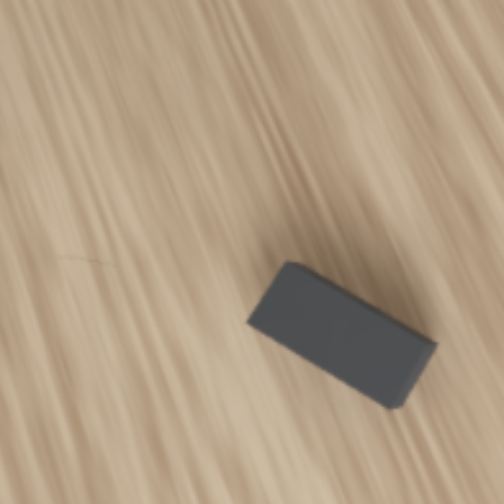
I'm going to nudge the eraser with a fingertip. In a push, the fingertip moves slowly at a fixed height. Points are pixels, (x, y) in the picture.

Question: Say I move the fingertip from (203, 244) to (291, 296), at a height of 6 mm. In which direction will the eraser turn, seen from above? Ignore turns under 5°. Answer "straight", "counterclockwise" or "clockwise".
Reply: straight
